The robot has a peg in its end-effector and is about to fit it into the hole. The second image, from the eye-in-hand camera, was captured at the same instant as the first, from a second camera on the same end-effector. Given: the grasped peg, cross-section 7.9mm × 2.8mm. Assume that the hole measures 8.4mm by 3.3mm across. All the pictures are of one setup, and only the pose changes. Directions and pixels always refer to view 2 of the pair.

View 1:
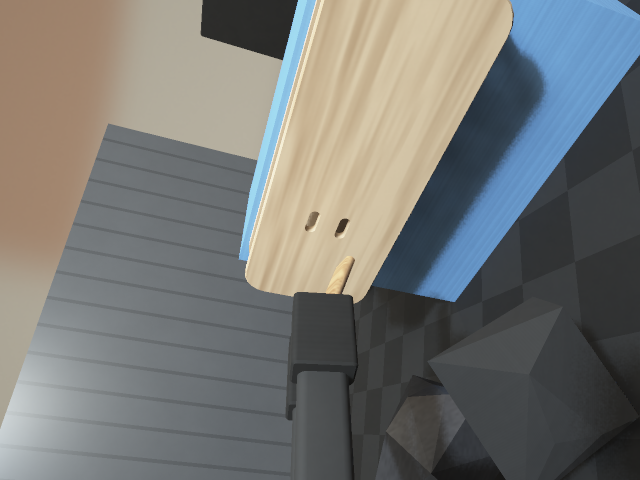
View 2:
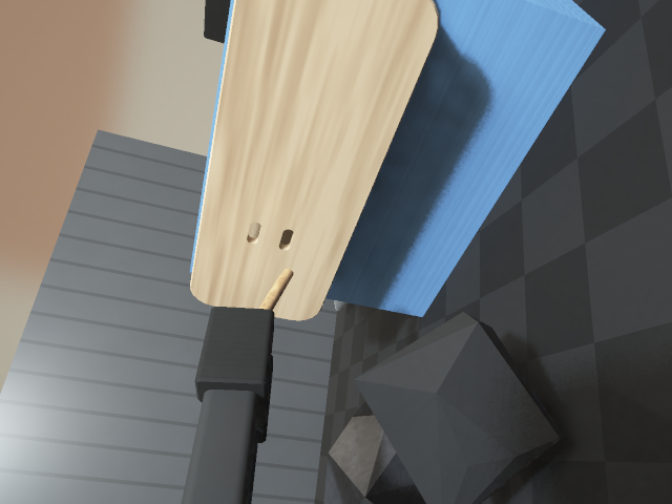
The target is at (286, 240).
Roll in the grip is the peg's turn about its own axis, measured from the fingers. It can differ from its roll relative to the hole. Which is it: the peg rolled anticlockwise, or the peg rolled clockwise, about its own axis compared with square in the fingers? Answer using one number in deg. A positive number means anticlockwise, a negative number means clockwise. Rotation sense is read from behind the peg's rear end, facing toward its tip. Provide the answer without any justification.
-24
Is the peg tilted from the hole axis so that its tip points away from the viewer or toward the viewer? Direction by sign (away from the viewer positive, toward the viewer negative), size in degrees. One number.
3
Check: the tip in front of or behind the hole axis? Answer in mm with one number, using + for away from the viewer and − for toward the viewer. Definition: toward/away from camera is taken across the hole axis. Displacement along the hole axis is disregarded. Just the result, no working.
1
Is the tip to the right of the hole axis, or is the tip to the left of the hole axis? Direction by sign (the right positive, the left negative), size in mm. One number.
1
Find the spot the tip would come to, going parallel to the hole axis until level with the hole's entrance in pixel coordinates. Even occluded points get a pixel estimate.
(287, 243)

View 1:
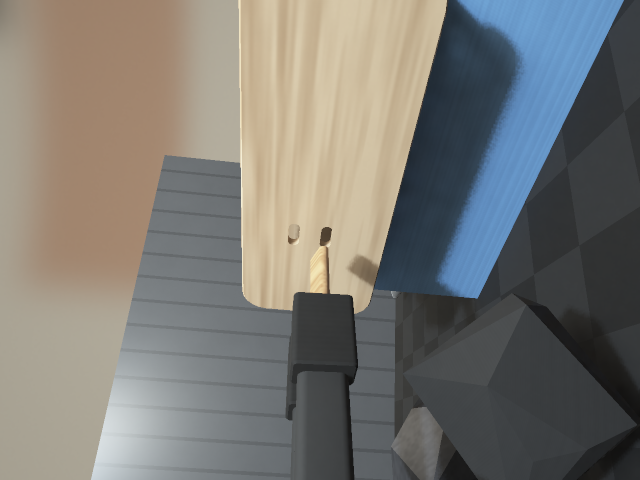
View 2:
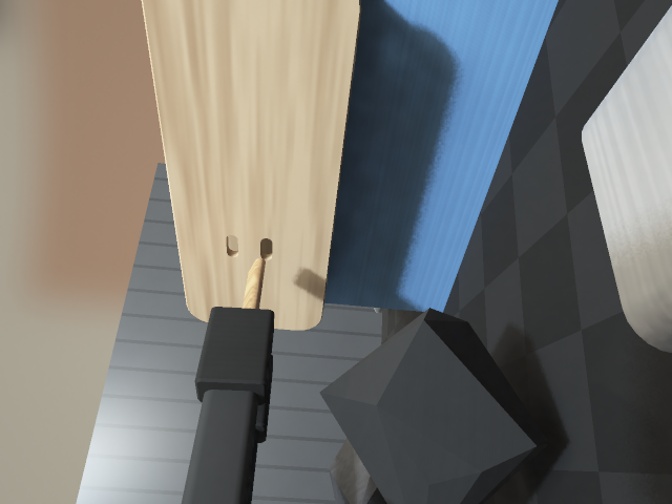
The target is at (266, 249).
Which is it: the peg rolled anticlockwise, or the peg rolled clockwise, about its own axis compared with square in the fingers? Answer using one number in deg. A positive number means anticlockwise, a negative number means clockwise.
-22
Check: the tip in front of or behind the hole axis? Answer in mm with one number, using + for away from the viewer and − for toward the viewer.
1
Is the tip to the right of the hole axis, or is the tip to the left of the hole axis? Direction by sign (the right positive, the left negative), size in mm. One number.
-2
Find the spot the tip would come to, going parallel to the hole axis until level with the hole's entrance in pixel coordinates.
(260, 250)

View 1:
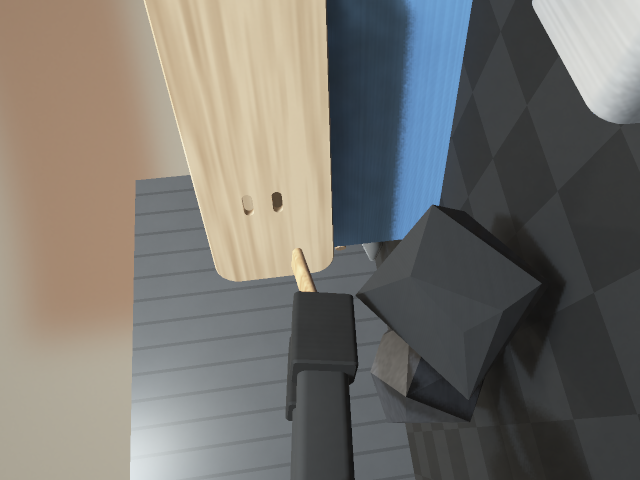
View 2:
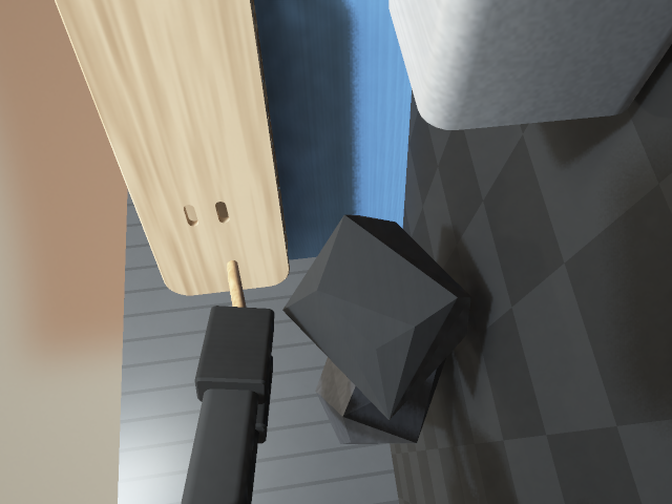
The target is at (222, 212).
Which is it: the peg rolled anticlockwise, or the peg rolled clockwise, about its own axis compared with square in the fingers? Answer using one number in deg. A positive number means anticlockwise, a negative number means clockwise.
0
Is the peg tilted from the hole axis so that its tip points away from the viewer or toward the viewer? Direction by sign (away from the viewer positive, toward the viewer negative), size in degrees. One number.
2
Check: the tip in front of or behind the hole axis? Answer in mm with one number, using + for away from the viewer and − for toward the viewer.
-1
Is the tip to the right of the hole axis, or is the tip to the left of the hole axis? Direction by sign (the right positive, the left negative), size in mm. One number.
4
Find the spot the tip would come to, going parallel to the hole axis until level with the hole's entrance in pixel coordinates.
(235, 211)

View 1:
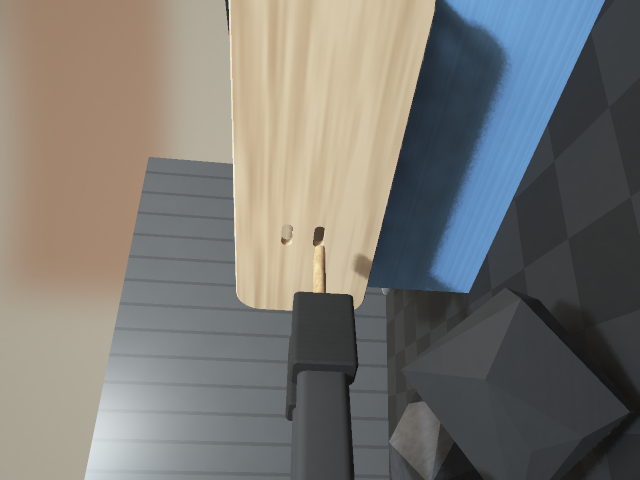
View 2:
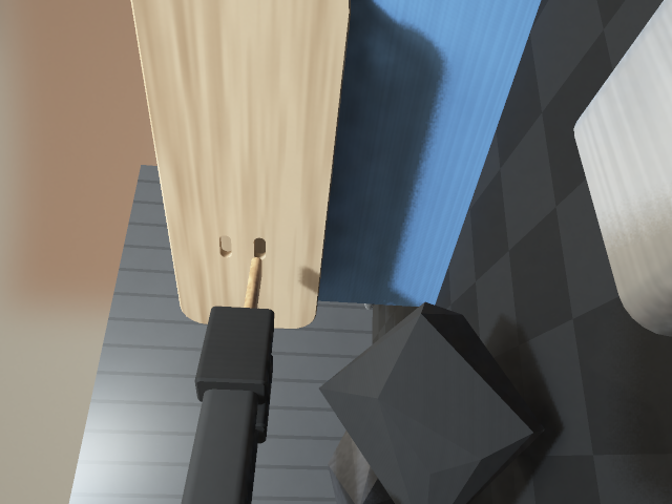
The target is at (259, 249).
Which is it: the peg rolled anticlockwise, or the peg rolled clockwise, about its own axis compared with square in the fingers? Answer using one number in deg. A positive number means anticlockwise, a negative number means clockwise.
0
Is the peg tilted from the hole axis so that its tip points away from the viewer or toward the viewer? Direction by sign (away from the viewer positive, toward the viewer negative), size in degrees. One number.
0
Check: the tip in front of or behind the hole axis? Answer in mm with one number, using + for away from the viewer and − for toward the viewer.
0
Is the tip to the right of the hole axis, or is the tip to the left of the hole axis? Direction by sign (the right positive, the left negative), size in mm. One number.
0
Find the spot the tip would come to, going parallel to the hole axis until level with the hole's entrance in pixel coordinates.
(259, 249)

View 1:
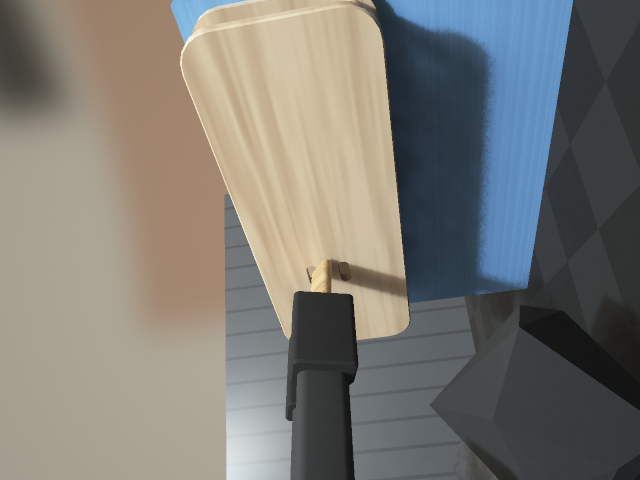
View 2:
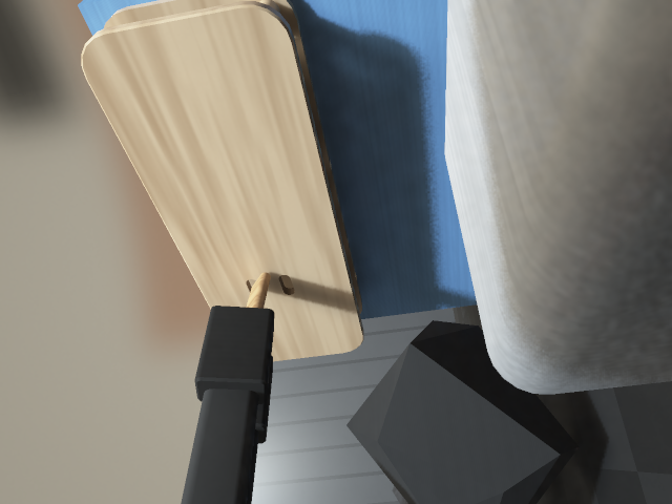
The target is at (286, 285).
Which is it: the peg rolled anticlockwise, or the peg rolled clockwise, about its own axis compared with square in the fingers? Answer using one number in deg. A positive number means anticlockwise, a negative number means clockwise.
-28
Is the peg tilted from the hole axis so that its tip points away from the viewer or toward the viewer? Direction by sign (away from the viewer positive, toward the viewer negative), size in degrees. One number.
10
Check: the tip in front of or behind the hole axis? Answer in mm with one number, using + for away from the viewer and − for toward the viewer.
-1
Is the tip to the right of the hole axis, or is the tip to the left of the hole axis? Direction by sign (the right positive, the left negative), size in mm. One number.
-7
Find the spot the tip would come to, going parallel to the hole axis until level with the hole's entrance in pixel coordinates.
(261, 279)

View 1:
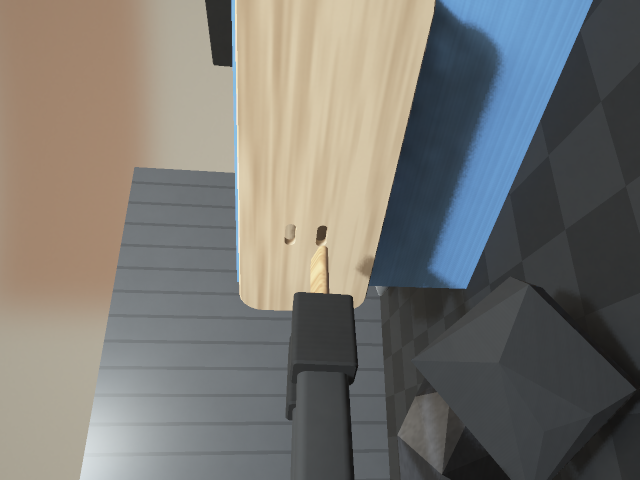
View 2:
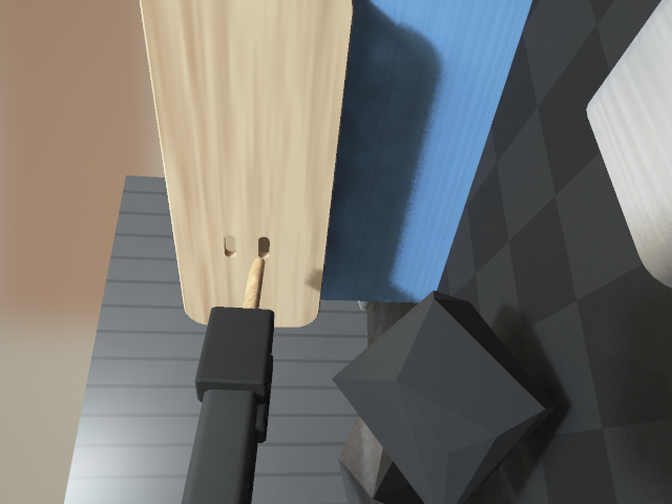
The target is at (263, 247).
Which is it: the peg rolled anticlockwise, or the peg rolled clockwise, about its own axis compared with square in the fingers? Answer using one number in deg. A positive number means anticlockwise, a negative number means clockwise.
-19
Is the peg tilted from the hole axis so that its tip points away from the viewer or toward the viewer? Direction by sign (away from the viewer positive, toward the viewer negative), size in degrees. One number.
-1
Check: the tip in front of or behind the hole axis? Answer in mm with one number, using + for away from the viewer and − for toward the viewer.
-1
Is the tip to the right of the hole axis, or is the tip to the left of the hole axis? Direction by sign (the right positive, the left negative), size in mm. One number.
-1
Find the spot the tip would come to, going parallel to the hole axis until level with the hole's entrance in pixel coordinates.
(259, 245)
